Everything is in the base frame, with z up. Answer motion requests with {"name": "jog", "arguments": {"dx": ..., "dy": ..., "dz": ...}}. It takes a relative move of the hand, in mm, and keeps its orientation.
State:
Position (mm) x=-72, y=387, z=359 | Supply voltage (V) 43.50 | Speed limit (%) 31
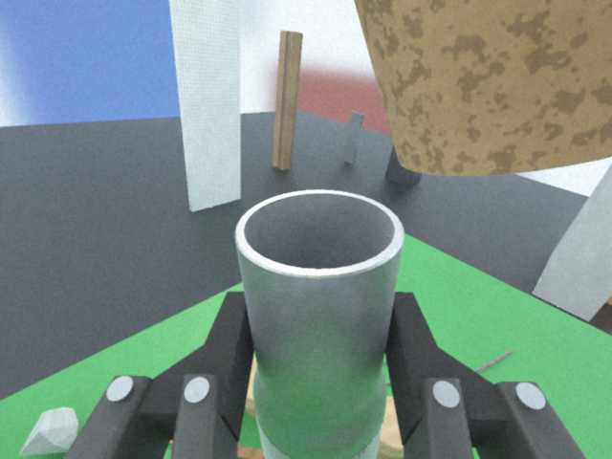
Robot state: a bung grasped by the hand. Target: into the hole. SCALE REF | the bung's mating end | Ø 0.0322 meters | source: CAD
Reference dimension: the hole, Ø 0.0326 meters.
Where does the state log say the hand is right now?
x=-72, y=387, z=359

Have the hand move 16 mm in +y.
{"name": "jog", "arguments": {"dx": 0, "dy": 16, "dz": 0}}

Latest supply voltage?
43.50 V
